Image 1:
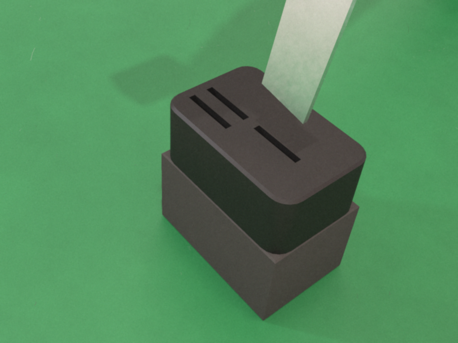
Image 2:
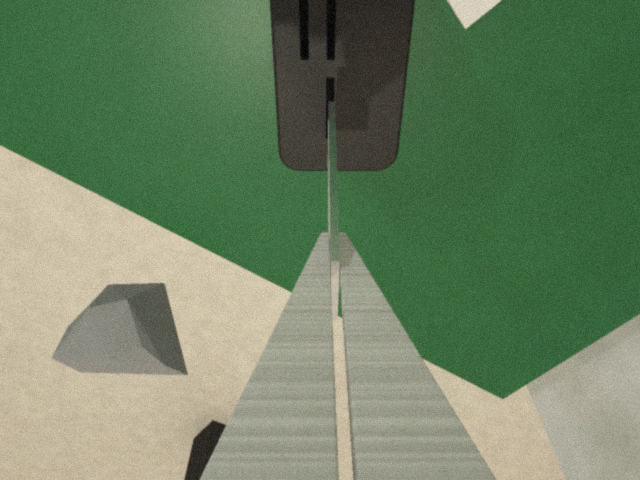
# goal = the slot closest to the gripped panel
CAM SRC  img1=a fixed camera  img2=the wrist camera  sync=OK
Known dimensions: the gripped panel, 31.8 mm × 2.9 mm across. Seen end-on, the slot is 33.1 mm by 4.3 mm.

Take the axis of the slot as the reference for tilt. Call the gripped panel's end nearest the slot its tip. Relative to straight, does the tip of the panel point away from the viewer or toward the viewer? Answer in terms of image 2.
toward
